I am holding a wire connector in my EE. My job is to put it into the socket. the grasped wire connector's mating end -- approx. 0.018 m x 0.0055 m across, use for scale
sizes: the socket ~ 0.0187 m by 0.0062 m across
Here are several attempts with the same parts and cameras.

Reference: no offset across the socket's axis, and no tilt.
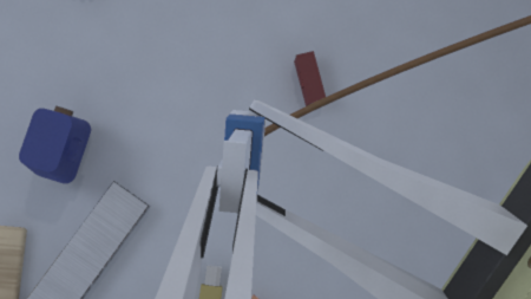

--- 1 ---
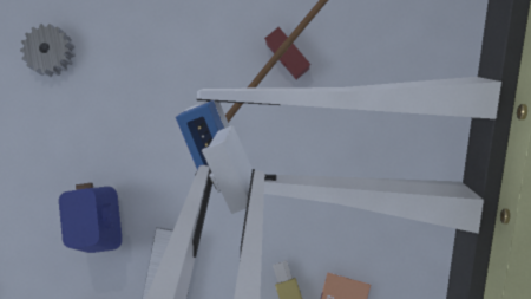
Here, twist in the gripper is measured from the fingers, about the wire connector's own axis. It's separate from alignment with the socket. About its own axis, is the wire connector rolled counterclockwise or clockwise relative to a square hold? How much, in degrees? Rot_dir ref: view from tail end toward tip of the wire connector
28 degrees counterclockwise
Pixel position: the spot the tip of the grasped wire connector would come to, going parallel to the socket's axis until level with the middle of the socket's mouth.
(238, 150)

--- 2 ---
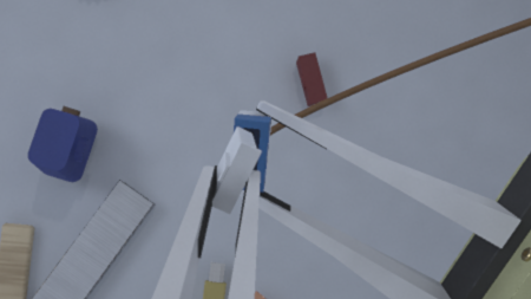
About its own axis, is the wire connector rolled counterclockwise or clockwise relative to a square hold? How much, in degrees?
22 degrees clockwise
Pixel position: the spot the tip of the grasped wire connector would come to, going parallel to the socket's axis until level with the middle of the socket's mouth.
(235, 149)

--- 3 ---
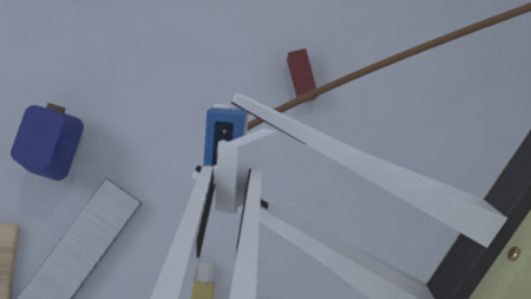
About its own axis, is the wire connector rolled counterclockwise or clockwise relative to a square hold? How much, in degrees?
1 degree counterclockwise
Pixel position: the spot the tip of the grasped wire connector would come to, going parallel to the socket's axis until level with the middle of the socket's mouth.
(268, 155)

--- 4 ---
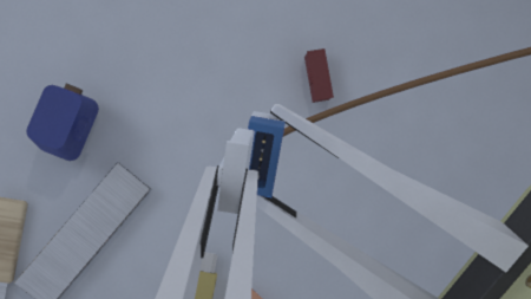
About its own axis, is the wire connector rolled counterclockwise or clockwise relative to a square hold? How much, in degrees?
4 degrees clockwise
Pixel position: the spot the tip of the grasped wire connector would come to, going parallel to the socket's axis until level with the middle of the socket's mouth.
(243, 152)

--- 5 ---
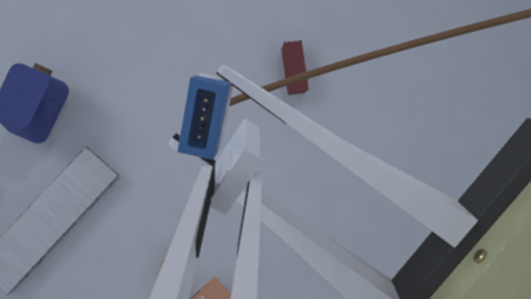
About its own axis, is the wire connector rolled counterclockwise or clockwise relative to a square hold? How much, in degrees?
28 degrees clockwise
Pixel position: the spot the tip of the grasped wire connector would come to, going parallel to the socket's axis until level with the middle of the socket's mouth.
(237, 144)

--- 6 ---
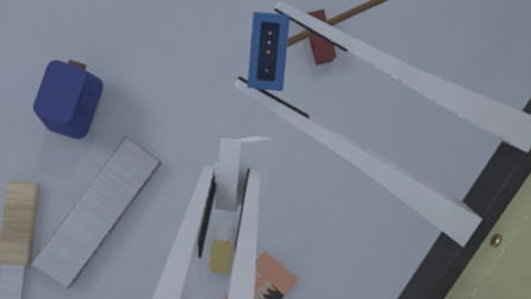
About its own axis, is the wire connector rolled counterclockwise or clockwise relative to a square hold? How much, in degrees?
1 degree clockwise
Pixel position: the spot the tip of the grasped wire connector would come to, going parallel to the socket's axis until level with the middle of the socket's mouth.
(263, 157)

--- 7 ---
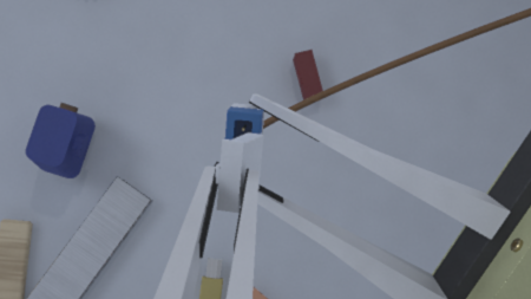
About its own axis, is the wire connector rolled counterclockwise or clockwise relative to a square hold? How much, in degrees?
0 degrees
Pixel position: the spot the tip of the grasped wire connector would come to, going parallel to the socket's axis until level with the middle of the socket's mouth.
(255, 153)
